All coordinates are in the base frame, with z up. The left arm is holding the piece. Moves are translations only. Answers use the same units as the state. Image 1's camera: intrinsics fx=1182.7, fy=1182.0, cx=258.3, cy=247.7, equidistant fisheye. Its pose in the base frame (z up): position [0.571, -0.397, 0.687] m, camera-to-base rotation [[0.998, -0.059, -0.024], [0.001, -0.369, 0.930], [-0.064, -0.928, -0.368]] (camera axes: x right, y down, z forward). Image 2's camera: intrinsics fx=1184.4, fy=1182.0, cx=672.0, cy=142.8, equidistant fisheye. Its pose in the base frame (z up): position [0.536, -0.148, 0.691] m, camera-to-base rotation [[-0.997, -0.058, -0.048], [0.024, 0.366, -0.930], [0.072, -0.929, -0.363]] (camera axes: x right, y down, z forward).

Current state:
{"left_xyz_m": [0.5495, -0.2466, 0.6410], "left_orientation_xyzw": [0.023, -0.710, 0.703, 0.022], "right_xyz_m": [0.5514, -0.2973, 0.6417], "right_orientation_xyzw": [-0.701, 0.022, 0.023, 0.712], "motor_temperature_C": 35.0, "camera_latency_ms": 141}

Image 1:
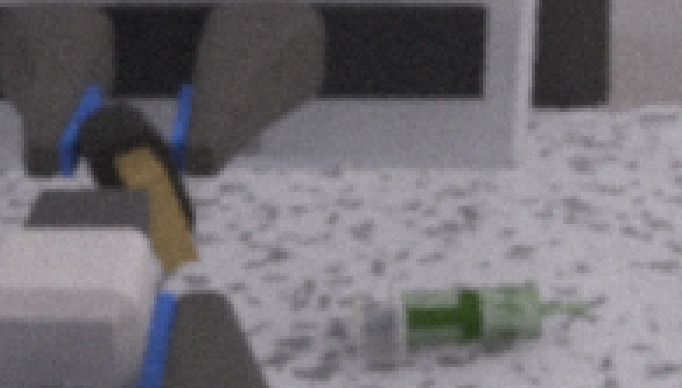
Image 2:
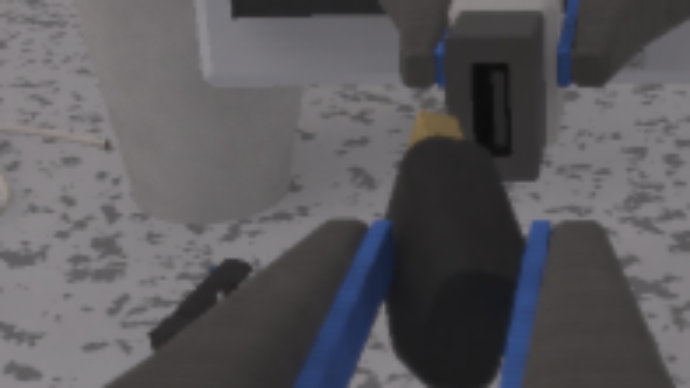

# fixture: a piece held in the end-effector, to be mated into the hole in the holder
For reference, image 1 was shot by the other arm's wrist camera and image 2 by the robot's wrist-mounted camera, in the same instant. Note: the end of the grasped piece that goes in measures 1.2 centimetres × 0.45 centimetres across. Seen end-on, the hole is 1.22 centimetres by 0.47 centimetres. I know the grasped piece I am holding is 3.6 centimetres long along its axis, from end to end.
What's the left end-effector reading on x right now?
0.5495

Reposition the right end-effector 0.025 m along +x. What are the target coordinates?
[0.5764, -0.2973, 0.6417]

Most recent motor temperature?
35.0 C

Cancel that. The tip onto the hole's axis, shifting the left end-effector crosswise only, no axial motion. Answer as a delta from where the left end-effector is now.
[-0.0057, 0.0000, 0.0009]
